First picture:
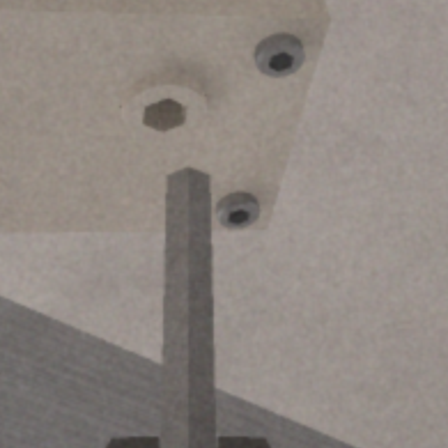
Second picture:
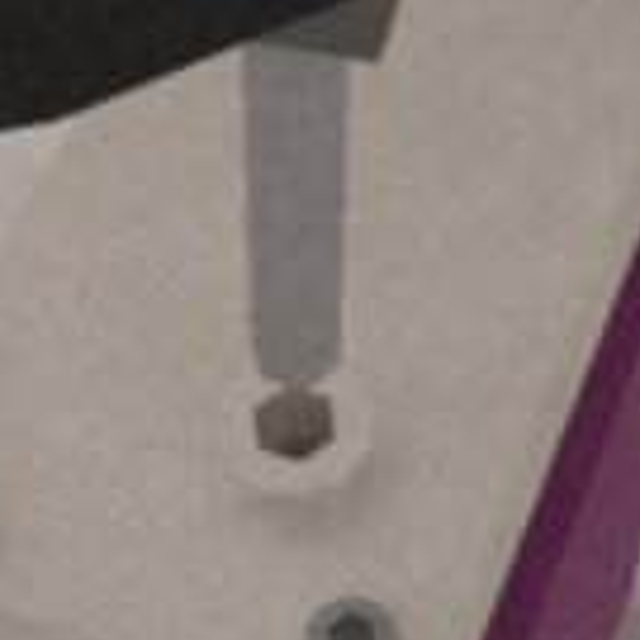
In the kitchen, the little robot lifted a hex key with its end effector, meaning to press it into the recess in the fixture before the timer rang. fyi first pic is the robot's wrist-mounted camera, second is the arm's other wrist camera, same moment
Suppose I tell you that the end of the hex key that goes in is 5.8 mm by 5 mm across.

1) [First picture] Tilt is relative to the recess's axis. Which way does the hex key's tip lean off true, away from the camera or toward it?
Away
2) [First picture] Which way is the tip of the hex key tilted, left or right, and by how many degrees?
Right, 7 degrees
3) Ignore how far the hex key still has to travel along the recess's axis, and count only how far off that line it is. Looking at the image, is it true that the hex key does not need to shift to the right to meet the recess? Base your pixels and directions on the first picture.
Yes
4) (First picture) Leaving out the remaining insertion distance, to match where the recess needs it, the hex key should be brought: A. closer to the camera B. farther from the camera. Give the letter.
B
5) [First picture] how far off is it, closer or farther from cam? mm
closer, 0.8 mm
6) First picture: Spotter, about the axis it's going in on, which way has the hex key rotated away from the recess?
Counterclockwise
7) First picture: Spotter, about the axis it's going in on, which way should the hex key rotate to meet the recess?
Clockwise
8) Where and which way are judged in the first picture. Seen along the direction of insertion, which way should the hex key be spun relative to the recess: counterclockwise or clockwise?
It should be spun clockwise.
